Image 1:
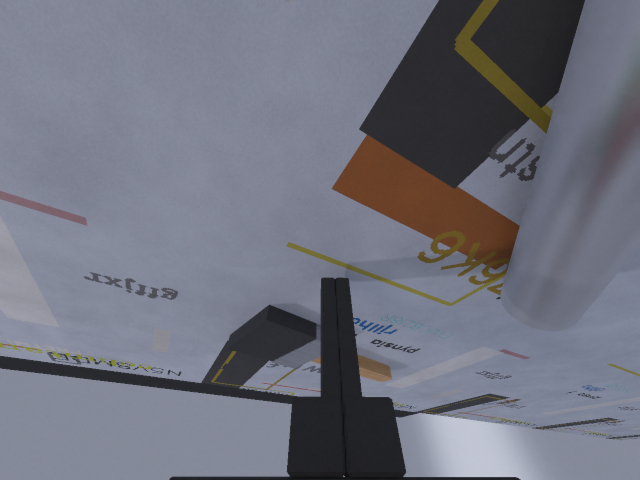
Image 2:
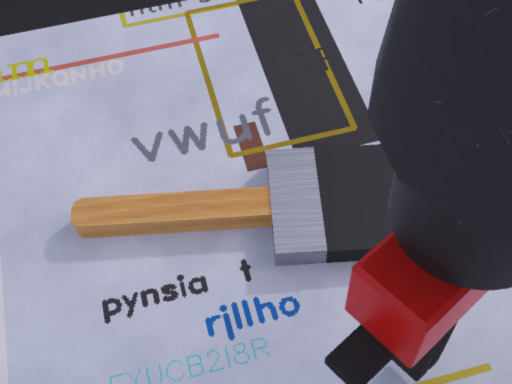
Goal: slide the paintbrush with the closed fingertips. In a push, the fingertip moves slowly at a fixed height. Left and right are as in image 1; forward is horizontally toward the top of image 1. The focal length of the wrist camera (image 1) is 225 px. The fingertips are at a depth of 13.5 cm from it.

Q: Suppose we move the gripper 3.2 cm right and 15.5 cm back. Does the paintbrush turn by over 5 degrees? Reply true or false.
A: true

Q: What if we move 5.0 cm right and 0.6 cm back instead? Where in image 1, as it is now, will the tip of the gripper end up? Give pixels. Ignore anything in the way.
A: [414, 292]

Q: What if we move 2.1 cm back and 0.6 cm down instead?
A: [332, 296]

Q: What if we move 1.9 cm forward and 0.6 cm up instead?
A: [336, 273]

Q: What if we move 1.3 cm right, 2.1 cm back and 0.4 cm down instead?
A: [351, 299]
